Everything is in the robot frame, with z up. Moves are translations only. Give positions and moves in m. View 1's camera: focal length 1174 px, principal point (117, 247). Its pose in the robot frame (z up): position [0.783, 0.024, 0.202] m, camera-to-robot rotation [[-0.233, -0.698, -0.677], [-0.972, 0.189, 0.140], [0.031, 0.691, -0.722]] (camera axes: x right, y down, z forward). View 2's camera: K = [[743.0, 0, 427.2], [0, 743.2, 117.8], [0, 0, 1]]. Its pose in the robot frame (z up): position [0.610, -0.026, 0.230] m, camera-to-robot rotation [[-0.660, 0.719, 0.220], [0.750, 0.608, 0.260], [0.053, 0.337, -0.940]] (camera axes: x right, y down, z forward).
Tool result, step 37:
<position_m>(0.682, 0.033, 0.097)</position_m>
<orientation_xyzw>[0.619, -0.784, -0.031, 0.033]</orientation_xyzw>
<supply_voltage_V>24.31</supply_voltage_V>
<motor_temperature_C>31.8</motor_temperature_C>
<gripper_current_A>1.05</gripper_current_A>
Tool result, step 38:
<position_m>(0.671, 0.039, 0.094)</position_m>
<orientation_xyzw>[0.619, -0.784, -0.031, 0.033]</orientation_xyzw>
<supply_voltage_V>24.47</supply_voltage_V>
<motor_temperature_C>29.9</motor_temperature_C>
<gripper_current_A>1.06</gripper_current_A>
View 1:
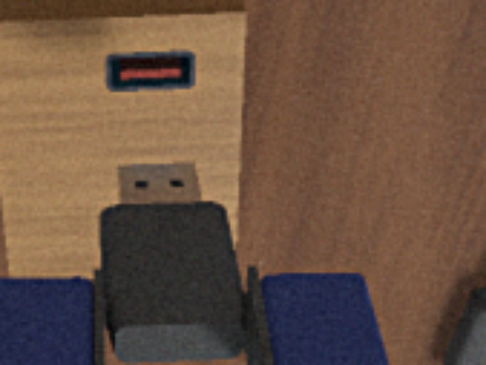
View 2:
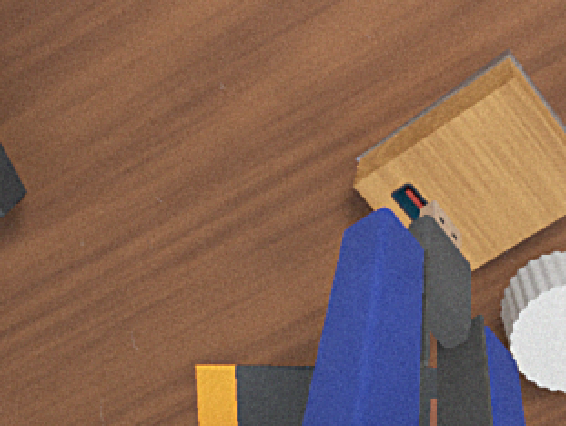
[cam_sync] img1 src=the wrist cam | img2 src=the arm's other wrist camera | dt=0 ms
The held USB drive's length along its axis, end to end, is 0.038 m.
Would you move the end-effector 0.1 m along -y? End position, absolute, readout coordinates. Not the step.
(0.671, -0.061, 0.094)
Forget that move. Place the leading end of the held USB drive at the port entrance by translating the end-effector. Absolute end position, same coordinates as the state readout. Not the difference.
(0.678, 0.037, 0.077)
